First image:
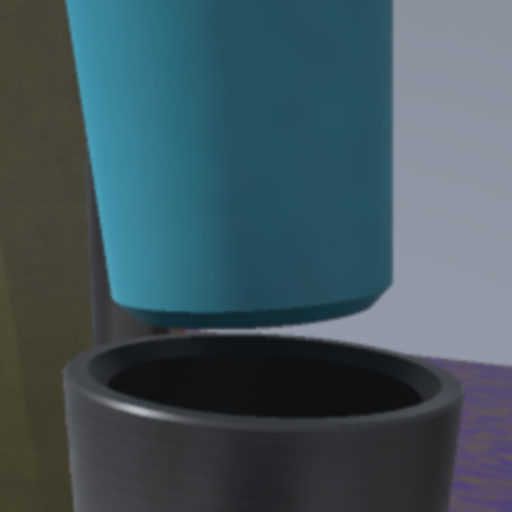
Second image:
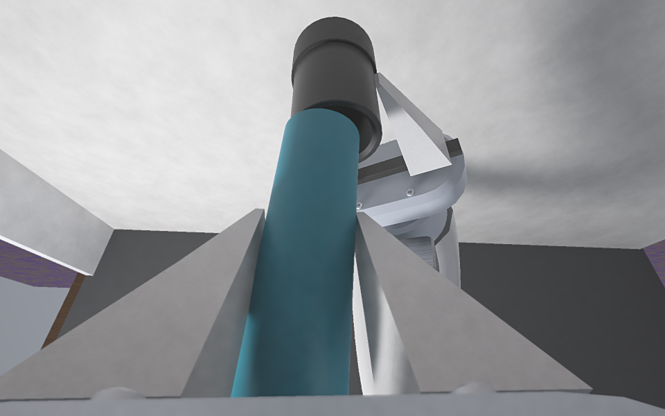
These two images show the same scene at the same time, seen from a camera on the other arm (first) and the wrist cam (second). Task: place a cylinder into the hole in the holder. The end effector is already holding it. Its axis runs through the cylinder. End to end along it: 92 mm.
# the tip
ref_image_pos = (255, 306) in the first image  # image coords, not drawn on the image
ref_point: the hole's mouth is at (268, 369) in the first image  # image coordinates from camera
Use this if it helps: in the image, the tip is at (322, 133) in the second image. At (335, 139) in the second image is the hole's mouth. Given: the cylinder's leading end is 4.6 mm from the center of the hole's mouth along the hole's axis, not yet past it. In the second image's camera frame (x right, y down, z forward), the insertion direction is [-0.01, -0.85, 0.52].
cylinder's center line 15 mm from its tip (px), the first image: (243, 147)
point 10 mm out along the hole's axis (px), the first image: (271, 263)
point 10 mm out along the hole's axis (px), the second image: (336, 157)
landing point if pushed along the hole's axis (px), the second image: (322, 125)
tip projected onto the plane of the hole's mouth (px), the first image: (254, 350)
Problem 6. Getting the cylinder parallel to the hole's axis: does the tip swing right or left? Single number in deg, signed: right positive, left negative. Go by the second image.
-5
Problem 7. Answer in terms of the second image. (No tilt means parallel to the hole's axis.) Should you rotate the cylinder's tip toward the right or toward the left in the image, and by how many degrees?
Toward the left, 5°
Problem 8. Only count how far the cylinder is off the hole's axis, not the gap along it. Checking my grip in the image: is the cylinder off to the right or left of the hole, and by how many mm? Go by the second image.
Left, 5 mm
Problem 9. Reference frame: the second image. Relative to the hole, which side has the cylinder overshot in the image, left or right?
Left
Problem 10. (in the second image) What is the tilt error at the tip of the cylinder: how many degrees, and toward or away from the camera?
3° toward the camera
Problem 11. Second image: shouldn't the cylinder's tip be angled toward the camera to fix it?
no
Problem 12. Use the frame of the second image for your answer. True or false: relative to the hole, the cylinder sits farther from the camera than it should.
False
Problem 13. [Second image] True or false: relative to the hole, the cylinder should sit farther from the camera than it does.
True
